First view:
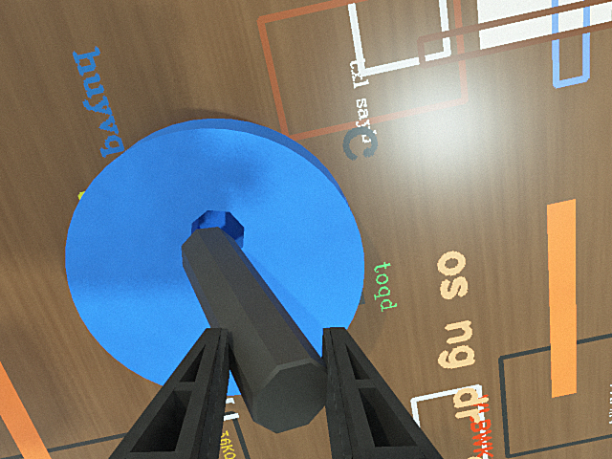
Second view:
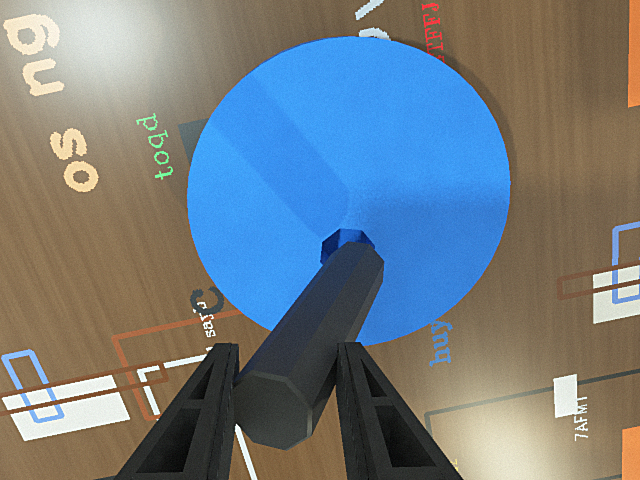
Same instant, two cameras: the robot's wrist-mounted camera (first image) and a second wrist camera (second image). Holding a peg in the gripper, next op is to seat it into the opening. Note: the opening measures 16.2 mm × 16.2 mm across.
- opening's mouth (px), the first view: (217, 235)
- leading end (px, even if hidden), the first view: (207, 251)
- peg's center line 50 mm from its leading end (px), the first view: (263, 346)
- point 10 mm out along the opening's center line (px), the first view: (214, 248)
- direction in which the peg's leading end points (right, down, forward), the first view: [-0.40, -0.36, 0.84]
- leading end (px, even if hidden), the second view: (357, 266)
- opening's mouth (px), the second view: (347, 254)
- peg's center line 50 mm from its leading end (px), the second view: (300, 360)
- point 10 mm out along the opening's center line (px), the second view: (351, 267)
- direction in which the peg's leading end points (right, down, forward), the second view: [0.29, -0.33, 0.90]
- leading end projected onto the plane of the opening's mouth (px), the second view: (353, 252)
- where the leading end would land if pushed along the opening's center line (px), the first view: (212, 237)
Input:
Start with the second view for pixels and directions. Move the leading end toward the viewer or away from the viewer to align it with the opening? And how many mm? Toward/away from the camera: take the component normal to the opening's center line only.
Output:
0 mm
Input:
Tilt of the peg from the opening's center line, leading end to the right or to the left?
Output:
right
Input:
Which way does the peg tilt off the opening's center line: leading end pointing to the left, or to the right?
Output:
right
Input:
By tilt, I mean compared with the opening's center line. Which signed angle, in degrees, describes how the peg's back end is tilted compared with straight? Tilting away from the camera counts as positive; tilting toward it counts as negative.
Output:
-7°
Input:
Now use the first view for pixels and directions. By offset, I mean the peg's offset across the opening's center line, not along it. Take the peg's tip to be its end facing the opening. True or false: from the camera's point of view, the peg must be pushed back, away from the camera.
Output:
False
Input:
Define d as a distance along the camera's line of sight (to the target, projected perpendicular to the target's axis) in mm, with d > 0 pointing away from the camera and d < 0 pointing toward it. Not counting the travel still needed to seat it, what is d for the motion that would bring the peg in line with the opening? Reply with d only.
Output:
-1
